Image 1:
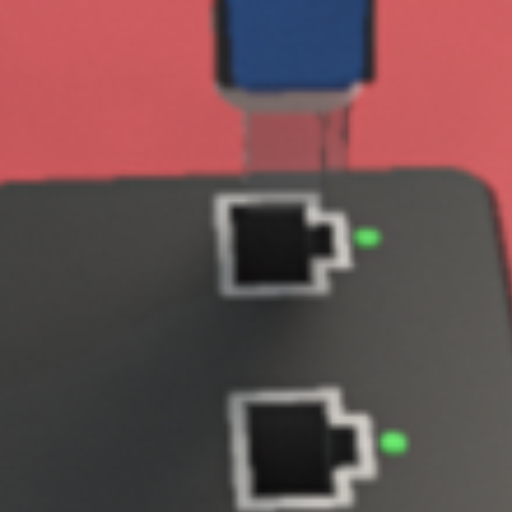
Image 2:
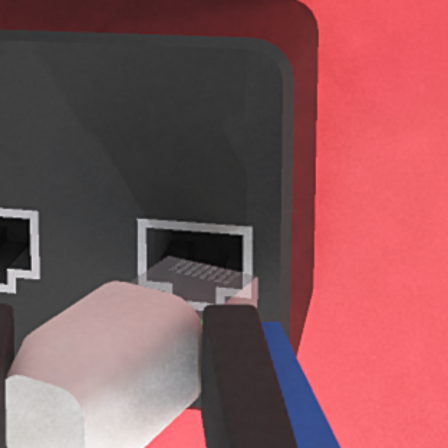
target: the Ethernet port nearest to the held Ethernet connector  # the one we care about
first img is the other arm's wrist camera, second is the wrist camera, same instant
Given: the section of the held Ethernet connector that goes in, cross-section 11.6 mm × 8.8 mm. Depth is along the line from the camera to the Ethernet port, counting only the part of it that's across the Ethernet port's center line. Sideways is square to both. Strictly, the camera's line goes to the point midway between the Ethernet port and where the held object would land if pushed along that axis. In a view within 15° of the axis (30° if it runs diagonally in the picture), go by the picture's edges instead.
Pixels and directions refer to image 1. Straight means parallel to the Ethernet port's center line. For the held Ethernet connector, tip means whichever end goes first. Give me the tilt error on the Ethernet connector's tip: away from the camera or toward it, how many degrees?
Away from the camera, 16°
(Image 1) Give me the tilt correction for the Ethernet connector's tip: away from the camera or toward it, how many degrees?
Toward the camera, 16°
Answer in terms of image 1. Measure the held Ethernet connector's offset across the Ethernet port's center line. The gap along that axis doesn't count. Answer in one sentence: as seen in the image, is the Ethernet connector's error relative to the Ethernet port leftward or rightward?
Its error is rightward.
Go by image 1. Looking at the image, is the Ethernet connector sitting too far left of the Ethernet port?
No
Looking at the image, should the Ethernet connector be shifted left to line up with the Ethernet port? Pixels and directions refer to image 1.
Yes
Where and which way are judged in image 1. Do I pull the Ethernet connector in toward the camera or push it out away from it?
Pull it in toward the camera, 4 mm.
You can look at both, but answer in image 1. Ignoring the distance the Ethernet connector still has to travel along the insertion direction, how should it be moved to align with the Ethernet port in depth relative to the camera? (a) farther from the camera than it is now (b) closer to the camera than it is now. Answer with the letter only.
b
